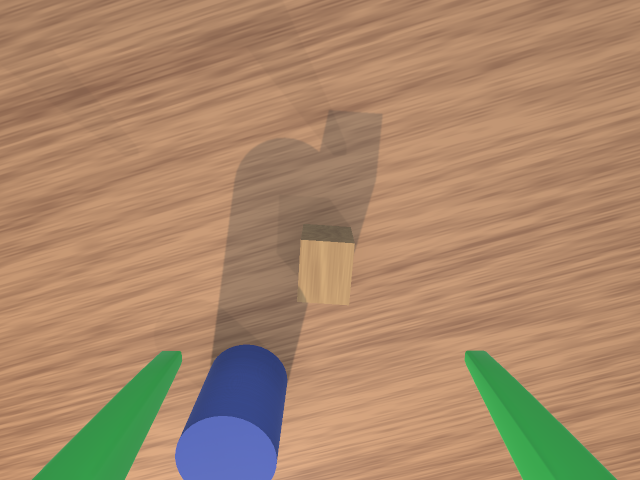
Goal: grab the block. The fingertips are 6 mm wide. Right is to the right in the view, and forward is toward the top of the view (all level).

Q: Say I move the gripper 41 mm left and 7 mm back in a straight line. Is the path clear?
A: Yes.
